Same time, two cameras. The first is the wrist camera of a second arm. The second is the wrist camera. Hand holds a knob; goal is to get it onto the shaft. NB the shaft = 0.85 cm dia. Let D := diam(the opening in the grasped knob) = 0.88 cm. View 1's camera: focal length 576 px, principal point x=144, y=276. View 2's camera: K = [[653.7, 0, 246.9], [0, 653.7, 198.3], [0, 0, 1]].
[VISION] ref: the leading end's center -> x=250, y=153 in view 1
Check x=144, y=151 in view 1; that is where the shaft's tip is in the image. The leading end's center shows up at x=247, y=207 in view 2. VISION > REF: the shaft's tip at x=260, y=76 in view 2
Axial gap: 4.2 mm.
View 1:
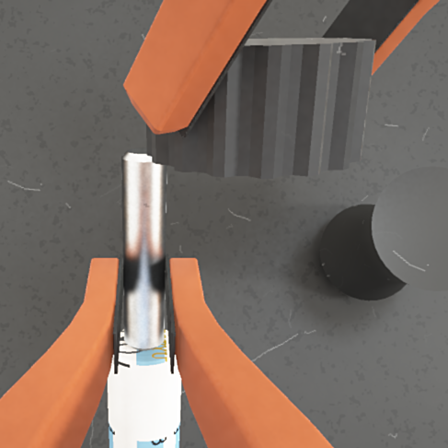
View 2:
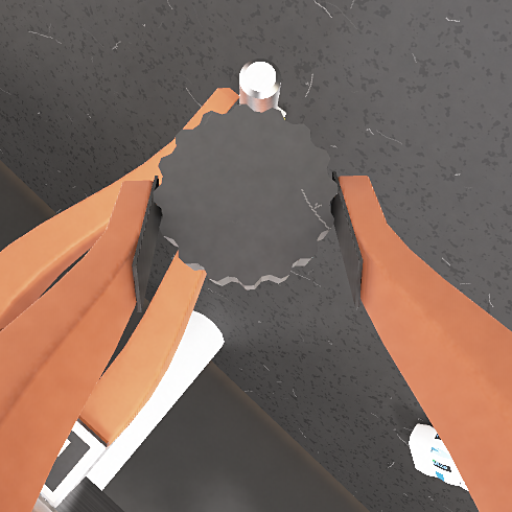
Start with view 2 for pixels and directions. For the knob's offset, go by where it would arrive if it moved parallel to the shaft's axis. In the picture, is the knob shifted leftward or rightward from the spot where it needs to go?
It's shifted leftward.
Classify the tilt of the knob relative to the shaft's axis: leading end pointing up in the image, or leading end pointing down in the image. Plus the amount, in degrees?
1° down
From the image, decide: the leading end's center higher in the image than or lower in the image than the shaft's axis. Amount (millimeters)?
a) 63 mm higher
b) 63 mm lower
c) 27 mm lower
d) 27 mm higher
c
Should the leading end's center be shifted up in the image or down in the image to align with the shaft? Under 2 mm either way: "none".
Up
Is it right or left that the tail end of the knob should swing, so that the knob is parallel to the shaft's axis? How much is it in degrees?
1° right
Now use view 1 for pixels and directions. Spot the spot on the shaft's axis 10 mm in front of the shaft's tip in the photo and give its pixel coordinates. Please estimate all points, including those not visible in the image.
x=144, y=94
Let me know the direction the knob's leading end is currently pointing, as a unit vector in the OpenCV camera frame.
[0.02, 0.92, 0.40]
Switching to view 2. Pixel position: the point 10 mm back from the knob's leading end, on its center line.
x=245, y=198
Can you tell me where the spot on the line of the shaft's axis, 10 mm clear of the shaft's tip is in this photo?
x=261, y=57
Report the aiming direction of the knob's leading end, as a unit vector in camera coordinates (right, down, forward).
[0.02, 0.18, 0.98]
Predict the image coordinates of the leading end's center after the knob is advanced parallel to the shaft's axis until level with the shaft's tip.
x=247, y=211
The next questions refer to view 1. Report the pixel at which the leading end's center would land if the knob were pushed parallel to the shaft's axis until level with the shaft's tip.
x=248, y=181
